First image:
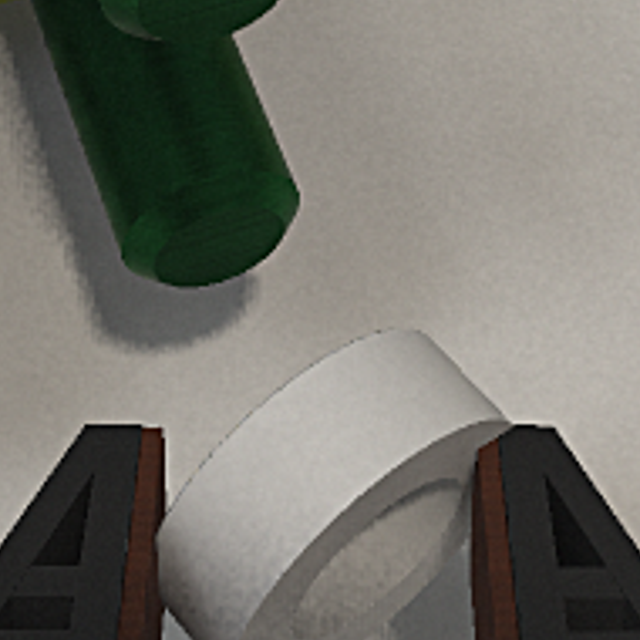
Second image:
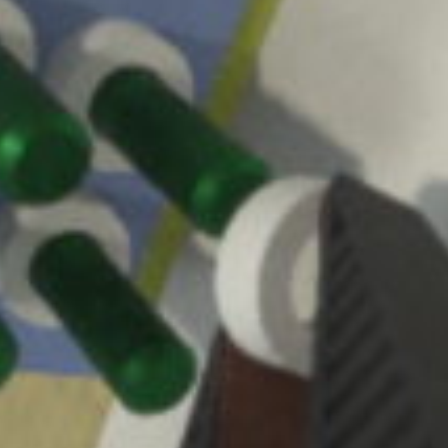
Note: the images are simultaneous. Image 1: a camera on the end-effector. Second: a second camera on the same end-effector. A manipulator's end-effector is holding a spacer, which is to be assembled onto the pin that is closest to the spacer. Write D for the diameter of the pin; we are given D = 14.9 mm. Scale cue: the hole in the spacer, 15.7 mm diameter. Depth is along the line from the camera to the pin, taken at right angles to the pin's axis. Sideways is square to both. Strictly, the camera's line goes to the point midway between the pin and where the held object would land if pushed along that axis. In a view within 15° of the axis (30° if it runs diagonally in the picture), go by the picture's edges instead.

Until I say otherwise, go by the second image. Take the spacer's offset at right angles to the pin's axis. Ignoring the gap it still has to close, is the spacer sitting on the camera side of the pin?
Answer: Yes

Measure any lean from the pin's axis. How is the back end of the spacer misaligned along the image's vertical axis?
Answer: Tilted up

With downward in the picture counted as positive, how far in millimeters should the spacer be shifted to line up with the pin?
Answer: -2 mm
